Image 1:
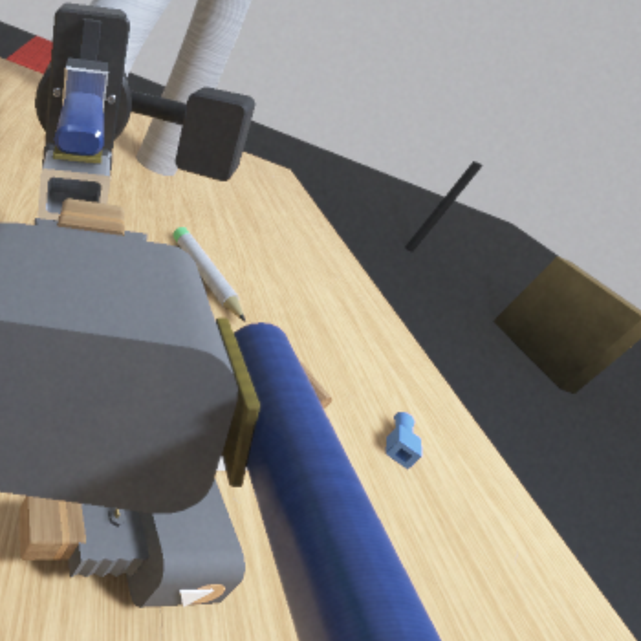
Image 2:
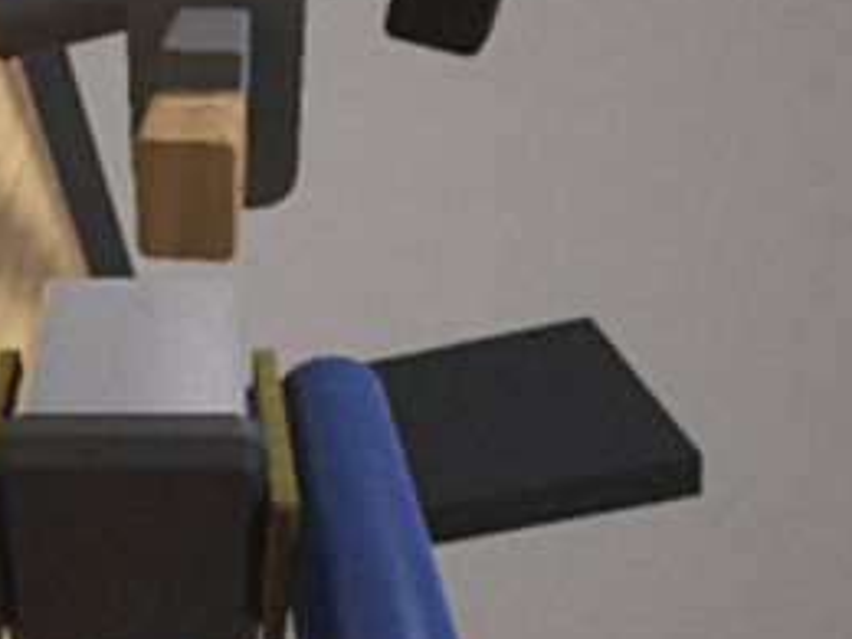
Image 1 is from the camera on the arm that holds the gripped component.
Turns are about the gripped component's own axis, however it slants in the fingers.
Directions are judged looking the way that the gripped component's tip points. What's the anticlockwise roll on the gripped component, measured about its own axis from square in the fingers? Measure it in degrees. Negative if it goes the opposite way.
-7.3

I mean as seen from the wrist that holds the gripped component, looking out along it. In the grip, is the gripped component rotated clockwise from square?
Yes

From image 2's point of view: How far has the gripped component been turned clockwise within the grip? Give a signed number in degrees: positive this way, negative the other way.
-7.3
